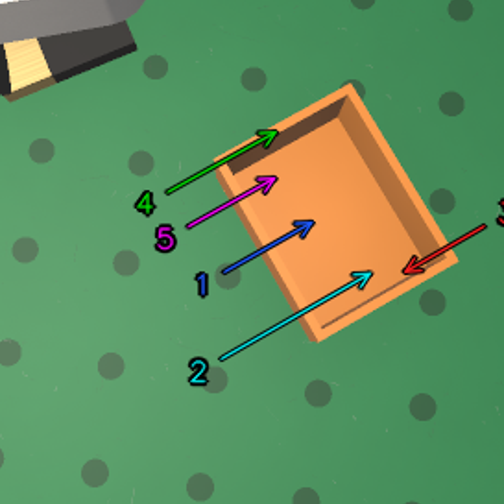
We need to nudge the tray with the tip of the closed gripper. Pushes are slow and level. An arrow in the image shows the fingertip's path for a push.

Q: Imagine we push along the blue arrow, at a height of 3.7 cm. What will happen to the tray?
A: It slides along with almost no turn.
